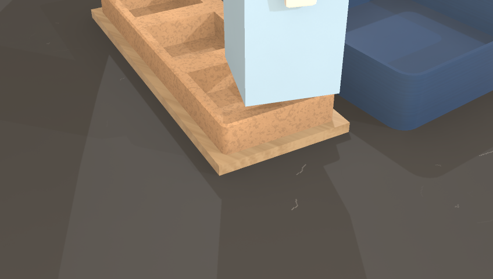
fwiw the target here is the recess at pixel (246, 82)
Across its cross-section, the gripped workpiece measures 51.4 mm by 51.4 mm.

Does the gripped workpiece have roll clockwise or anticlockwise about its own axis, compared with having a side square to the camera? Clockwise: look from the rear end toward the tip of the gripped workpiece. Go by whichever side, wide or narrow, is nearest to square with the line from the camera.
anticlockwise
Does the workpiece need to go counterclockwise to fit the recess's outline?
Yes
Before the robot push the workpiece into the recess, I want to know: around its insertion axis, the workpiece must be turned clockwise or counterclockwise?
Counterclockwise
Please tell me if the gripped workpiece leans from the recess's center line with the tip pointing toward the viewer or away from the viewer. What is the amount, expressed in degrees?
2° away
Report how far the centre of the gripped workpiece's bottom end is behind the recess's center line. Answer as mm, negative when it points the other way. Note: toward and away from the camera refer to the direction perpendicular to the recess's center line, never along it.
-17
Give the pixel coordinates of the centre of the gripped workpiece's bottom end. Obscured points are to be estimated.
(279, 74)
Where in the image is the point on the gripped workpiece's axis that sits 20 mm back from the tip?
(280, 42)
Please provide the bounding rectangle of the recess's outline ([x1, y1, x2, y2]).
[186, 53, 308, 115]
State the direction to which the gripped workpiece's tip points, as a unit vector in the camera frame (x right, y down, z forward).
[0.00, 0.78, 0.62]
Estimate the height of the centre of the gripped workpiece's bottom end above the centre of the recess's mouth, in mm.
15
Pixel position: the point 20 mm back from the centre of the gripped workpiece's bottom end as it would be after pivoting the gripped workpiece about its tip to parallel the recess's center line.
(280, 42)
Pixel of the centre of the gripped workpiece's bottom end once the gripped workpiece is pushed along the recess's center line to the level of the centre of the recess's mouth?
(279, 97)
